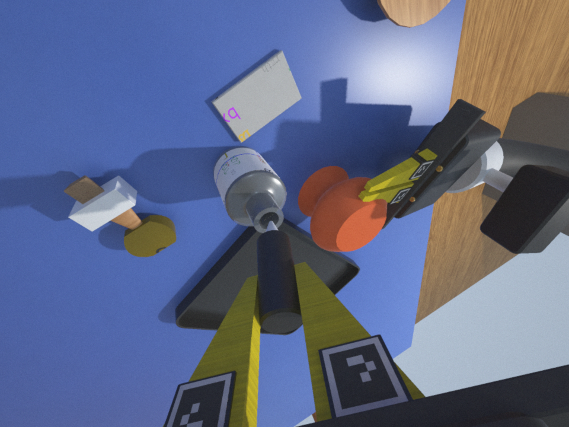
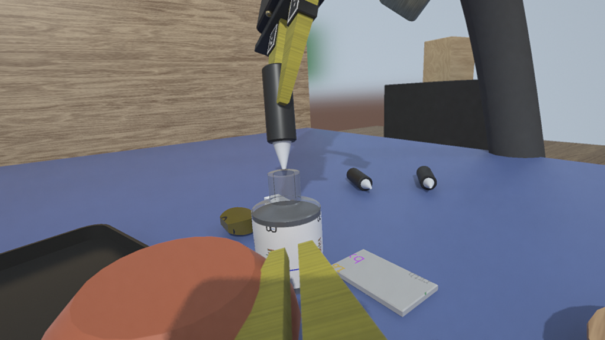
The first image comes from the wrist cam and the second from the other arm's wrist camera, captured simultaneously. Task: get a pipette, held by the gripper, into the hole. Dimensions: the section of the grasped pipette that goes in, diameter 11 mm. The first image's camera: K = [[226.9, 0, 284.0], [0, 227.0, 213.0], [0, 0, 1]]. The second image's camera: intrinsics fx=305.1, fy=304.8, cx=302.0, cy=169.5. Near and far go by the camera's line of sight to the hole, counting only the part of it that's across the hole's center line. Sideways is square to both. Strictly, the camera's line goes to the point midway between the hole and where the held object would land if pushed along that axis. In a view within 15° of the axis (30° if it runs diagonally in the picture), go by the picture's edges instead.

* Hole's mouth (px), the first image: (269, 220)
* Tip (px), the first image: (271, 222)
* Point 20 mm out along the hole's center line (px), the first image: (282, 243)
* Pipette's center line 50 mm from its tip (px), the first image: (280, 301)
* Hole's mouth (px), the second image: (283, 172)
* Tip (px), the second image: (284, 169)
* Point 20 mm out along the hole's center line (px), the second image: (281, 138)
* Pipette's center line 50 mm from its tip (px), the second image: (277, 83)
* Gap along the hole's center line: 2 mm
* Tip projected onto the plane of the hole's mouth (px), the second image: (284, 173)
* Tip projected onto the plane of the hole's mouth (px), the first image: (269, 219)

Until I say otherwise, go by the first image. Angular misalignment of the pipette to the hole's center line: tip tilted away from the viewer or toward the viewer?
Away

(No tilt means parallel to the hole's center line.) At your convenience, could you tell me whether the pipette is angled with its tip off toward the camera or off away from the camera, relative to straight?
Away

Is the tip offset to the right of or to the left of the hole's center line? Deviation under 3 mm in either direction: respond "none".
none

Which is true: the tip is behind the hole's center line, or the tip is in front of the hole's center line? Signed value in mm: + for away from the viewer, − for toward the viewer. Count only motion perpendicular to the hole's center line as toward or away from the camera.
0
